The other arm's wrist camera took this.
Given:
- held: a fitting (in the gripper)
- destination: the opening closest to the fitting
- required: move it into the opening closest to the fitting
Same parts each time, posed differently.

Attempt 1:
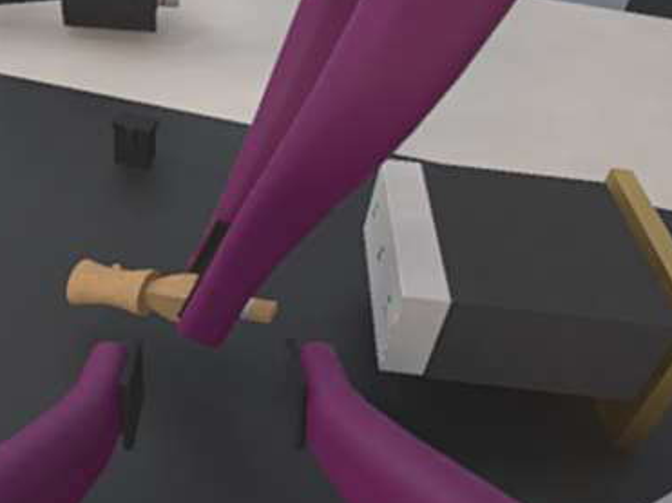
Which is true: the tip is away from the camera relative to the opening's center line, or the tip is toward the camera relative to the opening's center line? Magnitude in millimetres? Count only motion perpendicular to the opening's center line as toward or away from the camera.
toward, 1 mm

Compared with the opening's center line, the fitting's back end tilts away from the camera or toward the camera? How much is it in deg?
away, 21°

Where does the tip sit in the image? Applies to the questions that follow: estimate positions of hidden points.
(273, 312)

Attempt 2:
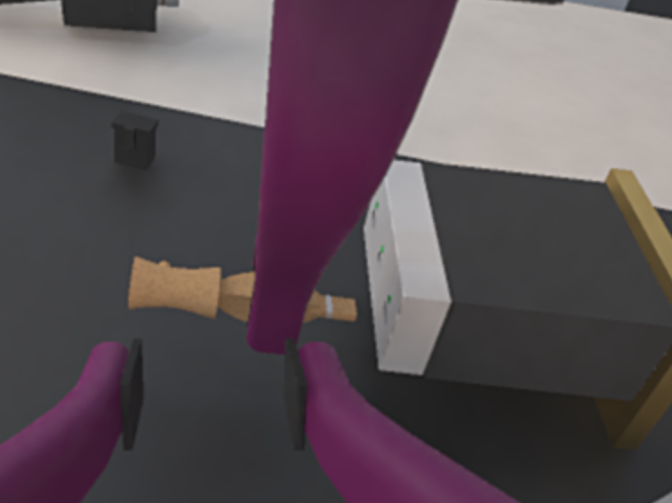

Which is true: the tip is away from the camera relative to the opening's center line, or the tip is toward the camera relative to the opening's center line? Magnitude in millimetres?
toward, 1 mm

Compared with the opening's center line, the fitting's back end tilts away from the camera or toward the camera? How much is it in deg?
toward, 3°

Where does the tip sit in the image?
(354, 310)

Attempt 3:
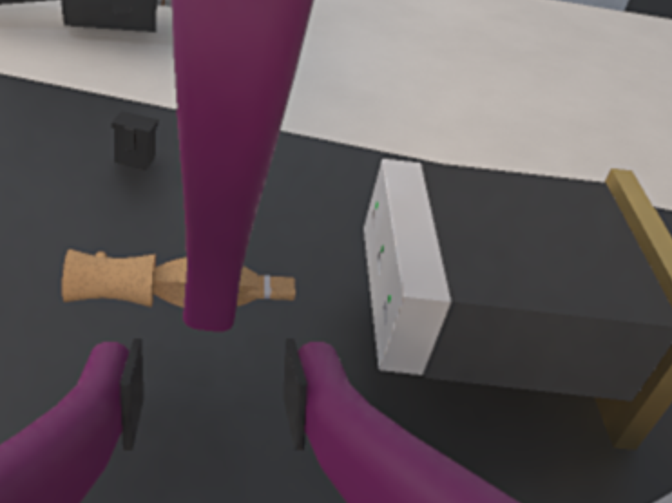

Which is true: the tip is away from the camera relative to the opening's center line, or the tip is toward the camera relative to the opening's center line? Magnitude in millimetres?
toward, 3 mm

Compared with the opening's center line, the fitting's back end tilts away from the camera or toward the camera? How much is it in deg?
toward, 2°

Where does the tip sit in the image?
(293, 288)

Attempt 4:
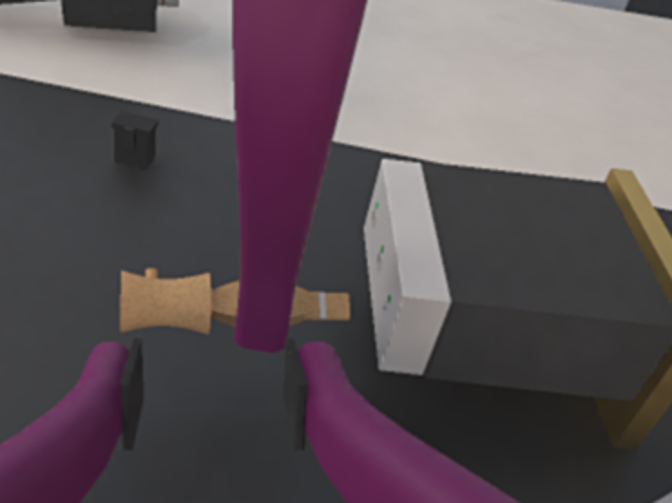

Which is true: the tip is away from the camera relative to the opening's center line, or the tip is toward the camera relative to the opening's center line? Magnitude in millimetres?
toward, 4 mm

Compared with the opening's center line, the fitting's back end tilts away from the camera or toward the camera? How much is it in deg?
toward, 6°

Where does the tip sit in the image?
(348, 306)
